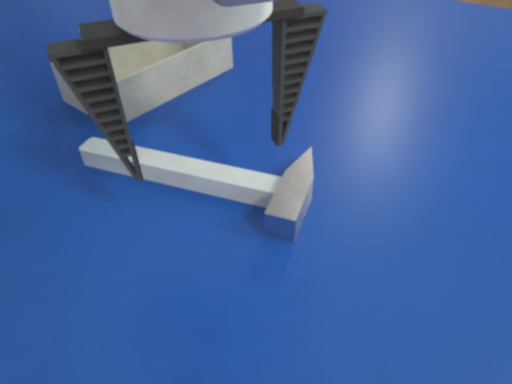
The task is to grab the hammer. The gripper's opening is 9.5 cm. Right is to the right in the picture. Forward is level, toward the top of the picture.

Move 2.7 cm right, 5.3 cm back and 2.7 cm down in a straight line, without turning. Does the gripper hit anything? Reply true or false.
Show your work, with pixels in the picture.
Path of the gripper's tip: (210, 157) to (249, 240)
Height above the table: 5.7 cm to 3.0 cm
Nothing is in the way.
Answer: false
